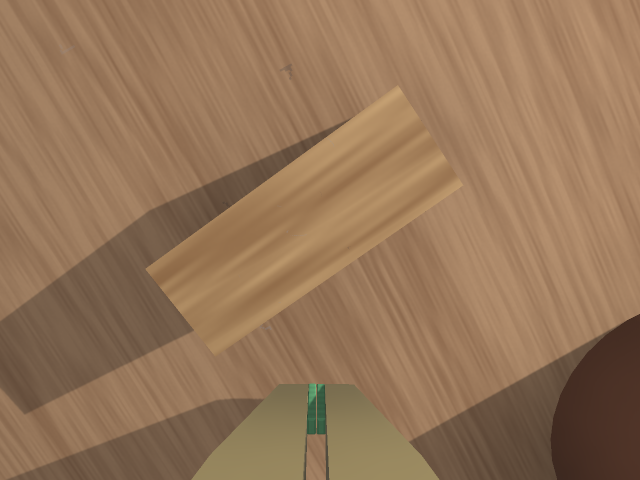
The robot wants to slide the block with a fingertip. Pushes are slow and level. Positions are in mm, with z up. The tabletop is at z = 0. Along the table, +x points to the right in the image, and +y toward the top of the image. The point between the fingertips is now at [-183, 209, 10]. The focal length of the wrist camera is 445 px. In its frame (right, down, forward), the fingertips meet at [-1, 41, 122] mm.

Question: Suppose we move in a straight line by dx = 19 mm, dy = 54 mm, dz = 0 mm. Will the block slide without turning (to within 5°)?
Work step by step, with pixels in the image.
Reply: The push goes from [316, 390] to [392, 191].
In the image, it goes mostly up.
The center of mass is at [304, 217].
The push's line passes right of the center of mass.
Pushing up, right of the center of mass, turns it counterclockwise.
Answer: No.

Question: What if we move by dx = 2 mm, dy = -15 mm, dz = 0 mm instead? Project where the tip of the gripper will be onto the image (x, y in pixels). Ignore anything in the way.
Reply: [322, 438]

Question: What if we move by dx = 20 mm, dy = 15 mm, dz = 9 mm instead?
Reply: [398, 353]
